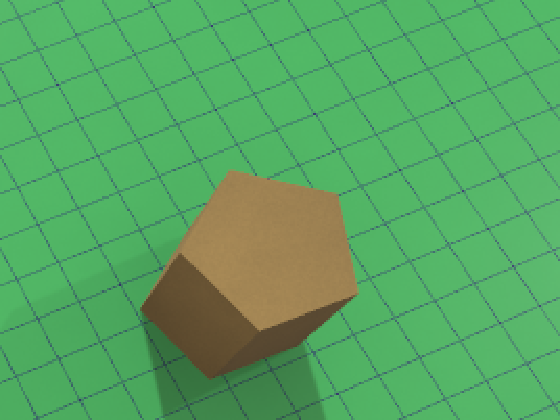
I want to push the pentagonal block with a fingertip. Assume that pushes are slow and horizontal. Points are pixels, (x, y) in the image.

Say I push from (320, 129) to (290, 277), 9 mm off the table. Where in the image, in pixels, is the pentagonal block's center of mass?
(246, 277)

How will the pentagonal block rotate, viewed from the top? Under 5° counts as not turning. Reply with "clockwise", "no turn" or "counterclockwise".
clockwise
